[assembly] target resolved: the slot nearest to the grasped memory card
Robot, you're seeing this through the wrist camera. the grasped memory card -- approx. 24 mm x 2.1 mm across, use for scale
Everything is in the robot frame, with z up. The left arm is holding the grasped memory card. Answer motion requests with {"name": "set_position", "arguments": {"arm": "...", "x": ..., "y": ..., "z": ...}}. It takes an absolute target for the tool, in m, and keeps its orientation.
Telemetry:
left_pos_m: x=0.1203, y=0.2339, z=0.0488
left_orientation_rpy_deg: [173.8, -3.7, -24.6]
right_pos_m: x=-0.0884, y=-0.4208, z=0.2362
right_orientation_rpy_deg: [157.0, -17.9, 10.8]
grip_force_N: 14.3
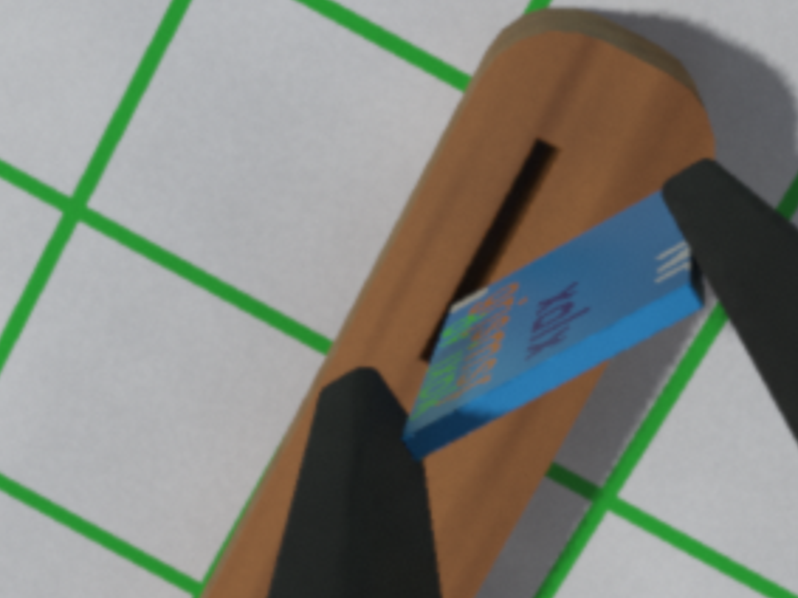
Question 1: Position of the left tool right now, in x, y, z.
x=0.1203, y=0.2339, z=0.0488
